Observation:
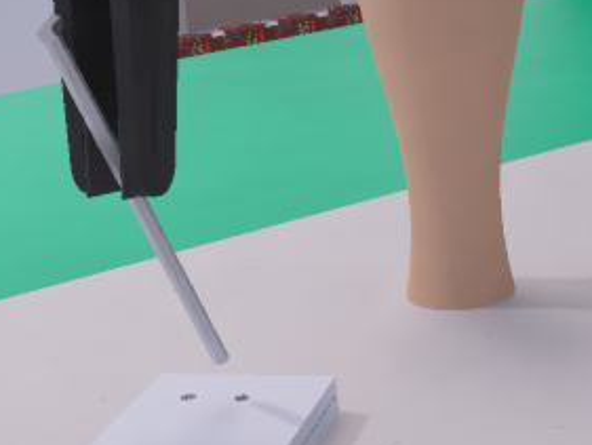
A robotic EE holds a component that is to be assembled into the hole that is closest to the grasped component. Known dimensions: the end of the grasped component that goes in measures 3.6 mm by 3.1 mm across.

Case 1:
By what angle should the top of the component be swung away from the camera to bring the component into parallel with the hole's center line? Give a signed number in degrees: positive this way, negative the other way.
6.2
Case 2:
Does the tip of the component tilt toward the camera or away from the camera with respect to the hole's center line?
away
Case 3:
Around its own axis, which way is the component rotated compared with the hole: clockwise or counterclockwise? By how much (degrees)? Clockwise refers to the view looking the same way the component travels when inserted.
Can't tell exactly from this view: probably between 26.0° clockwise and 31.0° counterclockwise. A closer look or another angle would help.
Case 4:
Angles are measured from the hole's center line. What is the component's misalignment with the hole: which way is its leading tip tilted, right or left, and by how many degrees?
Right, 18.5 degrees
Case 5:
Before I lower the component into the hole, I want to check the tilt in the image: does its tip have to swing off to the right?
No
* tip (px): (222, 361)
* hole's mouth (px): (241, 398)
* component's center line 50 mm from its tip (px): (113, 153)
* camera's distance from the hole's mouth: 28.7 cm
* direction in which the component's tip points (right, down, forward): [0.41, 0.81, 0.43]
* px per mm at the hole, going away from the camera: 1.8
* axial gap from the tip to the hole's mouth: 9 mm
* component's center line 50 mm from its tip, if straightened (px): (192, 124)
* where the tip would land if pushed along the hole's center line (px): (227, 398)
